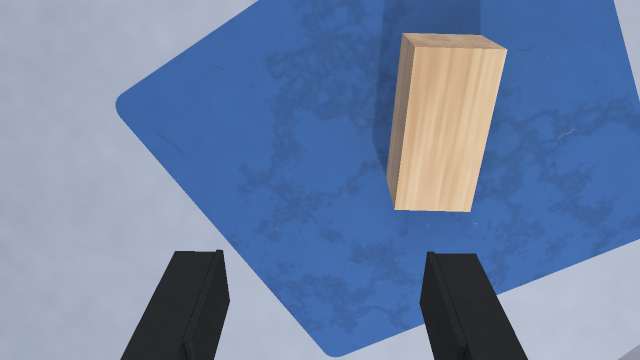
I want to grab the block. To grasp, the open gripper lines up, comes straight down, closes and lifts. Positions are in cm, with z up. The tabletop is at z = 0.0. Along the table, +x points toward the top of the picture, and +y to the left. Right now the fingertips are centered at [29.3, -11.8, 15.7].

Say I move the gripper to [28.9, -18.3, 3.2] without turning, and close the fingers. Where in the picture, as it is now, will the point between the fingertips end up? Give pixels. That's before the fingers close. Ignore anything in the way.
[440, 132]

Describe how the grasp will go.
It's held firmly, and lifts cleanly.

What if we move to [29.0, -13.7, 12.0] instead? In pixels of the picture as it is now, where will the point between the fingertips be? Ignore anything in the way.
[374, 216]

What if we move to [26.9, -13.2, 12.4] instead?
[359, 268]
